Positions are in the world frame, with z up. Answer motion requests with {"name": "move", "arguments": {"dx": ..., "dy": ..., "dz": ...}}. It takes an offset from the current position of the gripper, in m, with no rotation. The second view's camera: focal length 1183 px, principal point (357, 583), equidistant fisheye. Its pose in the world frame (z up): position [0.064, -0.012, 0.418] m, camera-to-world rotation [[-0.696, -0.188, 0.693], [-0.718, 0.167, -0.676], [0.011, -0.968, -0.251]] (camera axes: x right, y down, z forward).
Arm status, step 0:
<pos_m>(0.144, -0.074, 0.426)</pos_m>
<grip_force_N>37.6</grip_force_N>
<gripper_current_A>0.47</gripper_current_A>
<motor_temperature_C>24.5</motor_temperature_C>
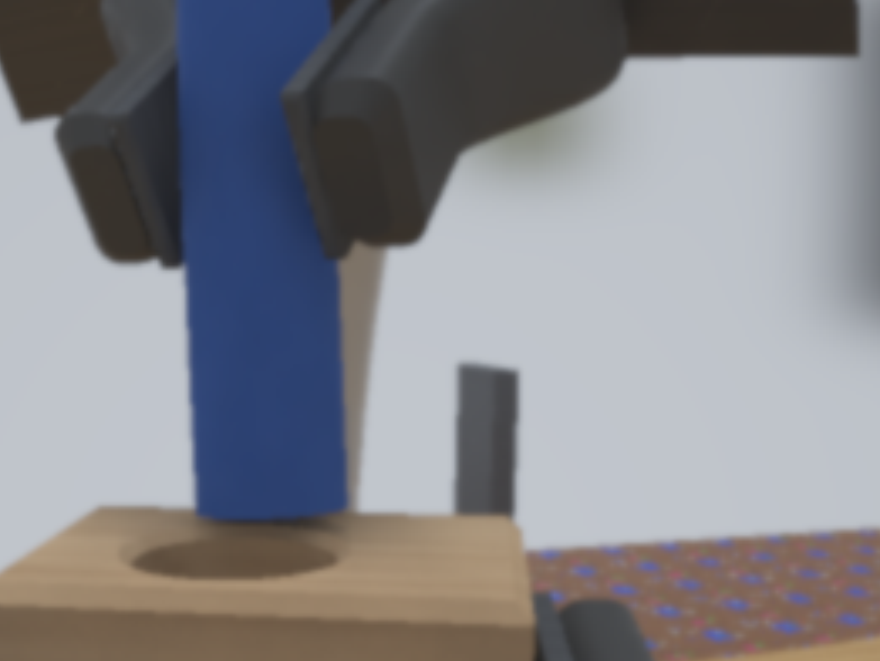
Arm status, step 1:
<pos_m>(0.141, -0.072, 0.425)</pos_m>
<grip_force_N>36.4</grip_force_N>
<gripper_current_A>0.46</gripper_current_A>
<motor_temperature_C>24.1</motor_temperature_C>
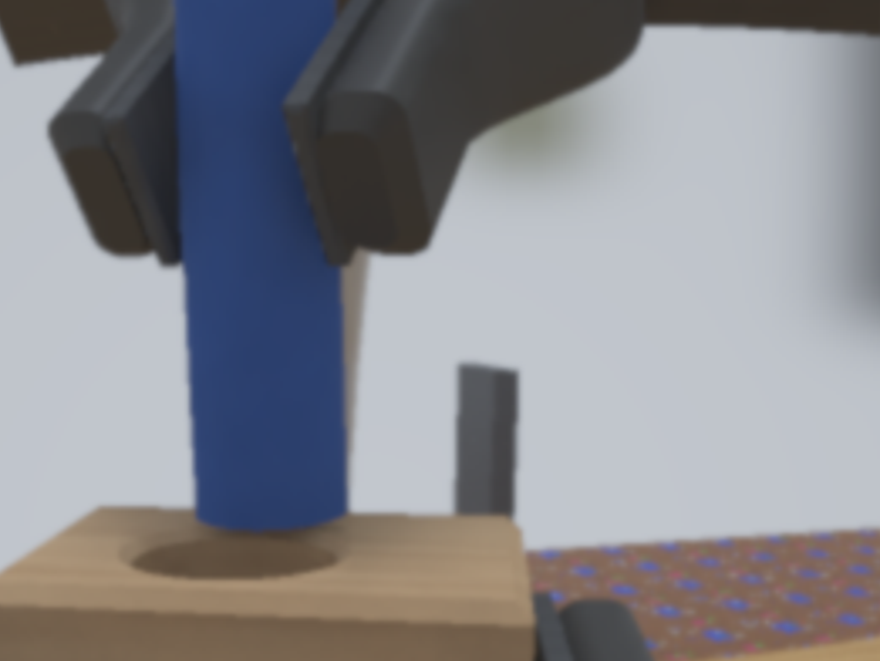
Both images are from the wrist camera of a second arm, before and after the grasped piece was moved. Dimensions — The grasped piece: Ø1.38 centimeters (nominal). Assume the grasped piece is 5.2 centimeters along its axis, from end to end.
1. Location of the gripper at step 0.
(0.144, -0.074, 0.426)
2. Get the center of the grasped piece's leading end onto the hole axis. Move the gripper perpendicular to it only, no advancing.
{"name": "move", "arguments": {"dx": -0.007, "dy": 0.010, "dz": 0.000}}
